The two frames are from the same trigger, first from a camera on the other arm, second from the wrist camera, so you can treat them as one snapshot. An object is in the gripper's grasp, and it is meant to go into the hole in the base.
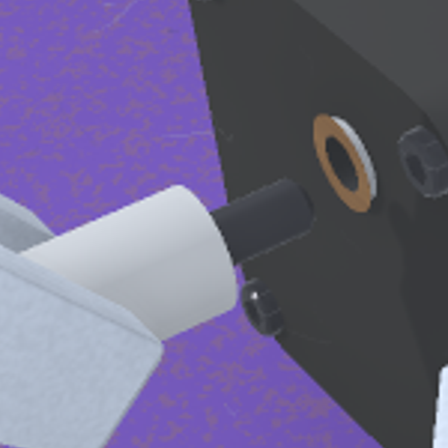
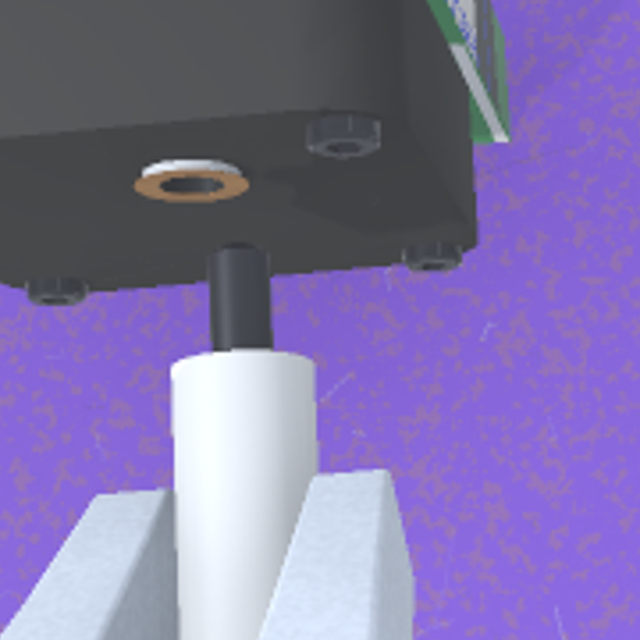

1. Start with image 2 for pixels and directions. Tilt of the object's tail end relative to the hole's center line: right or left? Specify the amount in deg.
0°
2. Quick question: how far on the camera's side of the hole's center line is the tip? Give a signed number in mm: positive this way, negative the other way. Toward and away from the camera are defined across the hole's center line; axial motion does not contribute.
+2.6
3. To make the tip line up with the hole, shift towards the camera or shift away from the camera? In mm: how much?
away, 2.6 mm
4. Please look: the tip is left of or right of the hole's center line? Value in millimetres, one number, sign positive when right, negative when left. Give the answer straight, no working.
+3.9
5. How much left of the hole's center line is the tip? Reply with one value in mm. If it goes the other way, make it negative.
-3.9
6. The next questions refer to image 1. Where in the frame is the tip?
(304, 202)
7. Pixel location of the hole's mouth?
(342, 163)
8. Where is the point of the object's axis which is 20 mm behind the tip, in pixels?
(115, 286)
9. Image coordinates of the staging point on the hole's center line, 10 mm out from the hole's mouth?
(252, 206)
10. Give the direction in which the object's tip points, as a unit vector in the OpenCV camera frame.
[0.81, -0.40, 0.43]
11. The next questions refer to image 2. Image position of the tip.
(238, 248)
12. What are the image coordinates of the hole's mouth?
(192, 185)
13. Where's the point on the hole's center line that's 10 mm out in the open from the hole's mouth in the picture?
(196, 291)
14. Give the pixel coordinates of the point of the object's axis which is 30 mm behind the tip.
(251, 578)
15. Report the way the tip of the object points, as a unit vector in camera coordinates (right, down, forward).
[-0.08, -0.98, 0.18]
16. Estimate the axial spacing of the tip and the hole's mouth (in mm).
6.7 mm
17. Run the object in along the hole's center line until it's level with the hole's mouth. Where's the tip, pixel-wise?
(235, 176)
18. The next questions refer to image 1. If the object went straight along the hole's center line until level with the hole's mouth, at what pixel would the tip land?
(364, 173)
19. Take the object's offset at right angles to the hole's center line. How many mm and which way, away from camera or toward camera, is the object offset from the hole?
4.3 mm toward the camera.
